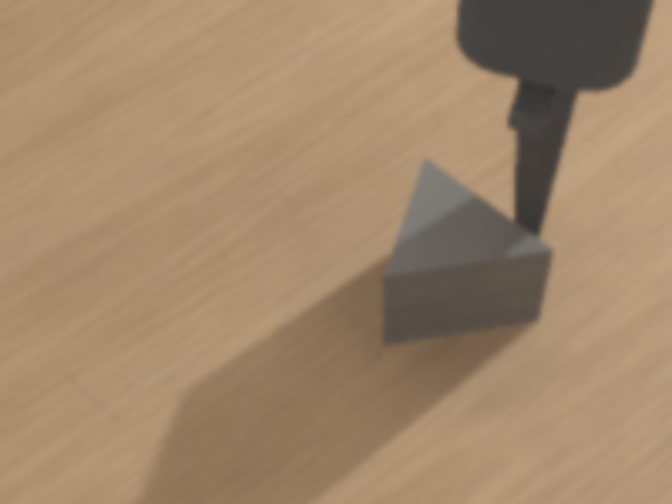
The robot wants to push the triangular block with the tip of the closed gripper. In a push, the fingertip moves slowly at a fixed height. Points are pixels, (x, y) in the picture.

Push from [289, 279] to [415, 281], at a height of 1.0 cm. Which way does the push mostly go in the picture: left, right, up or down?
right

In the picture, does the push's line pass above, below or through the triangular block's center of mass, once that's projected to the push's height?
Through it

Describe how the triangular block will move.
It slides along with almost no turn.
